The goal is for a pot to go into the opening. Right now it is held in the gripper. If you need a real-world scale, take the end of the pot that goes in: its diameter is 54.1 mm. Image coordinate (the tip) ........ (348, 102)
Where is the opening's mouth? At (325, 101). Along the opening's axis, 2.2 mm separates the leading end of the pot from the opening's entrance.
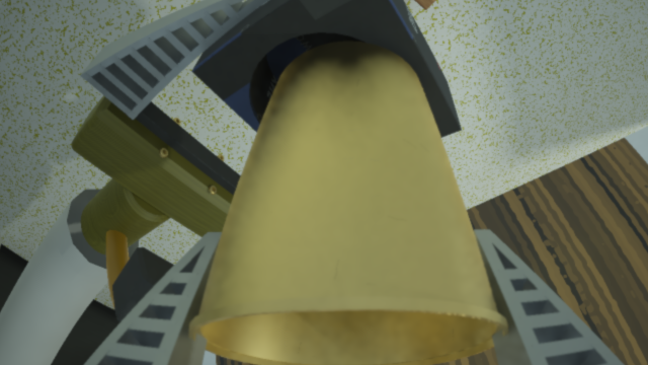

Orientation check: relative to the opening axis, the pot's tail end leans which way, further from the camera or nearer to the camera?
further
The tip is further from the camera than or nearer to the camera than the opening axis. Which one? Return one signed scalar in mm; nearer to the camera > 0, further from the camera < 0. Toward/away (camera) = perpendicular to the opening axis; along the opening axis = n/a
+1.5
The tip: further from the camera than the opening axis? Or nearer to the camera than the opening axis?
nearer
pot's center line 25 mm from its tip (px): (348, 154)
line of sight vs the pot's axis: 42°
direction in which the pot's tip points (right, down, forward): [-0.04, -0.86, 0.50]
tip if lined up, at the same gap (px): (324, 104)
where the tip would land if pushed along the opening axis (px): (348, 99)
